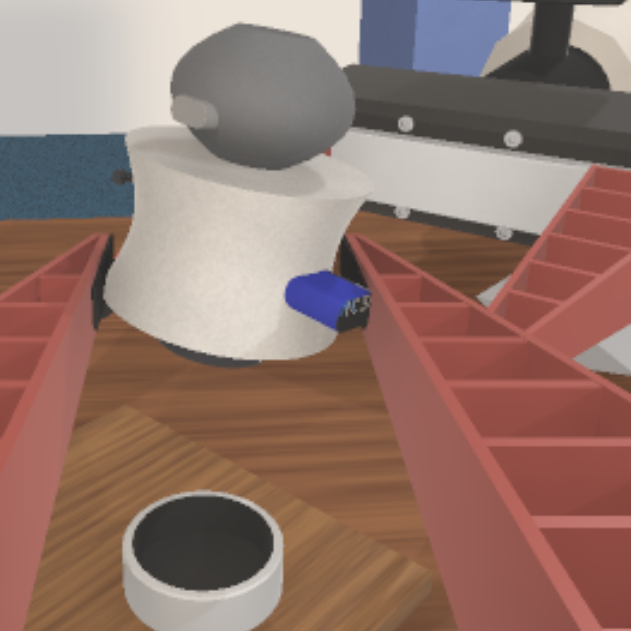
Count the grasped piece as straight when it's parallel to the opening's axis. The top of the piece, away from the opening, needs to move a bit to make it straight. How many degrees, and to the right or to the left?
11° to the left

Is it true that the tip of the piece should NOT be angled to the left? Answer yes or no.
yes

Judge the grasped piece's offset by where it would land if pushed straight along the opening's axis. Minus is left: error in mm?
2 mm

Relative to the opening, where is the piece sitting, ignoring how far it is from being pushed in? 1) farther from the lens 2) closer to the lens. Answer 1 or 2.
1
